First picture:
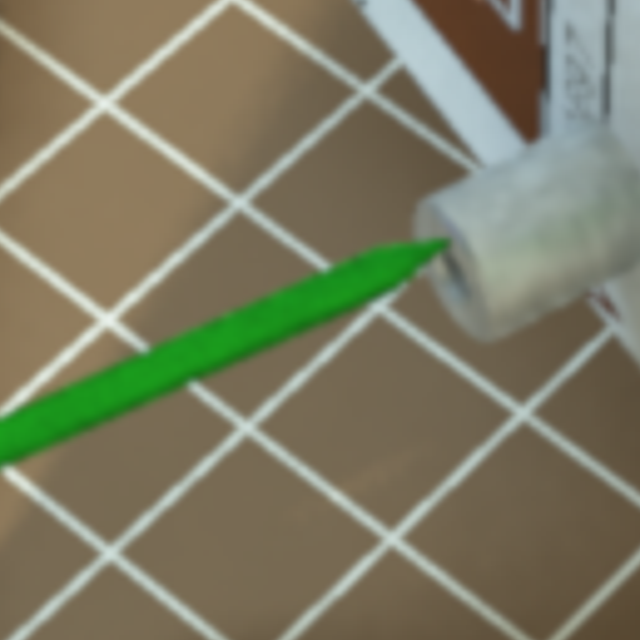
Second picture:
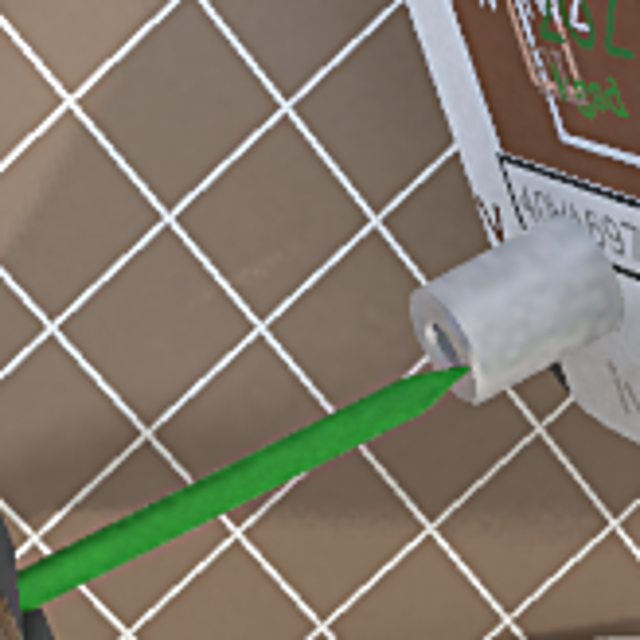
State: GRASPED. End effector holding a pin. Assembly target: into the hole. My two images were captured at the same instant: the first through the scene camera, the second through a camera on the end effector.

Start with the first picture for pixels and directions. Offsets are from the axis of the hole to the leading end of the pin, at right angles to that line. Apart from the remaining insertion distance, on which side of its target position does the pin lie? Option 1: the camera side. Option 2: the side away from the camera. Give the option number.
1

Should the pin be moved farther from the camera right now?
Yes

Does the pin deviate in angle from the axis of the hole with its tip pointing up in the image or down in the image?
Down
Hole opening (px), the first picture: (451, 274)
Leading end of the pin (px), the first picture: (450, 240)
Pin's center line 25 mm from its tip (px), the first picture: (50, 420)
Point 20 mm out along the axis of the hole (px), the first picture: (146, 432)
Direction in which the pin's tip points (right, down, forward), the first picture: [0.87, -0.41, 0.26]
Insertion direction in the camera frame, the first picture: [0.85, -0.45, 0.26]
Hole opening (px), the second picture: (442, 348)
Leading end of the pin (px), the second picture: (468, 367)
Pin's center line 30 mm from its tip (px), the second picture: (73, 566)
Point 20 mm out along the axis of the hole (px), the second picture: (189, 486)
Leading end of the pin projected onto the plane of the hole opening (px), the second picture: (470, 366)
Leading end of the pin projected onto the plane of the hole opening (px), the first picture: (452, 238)
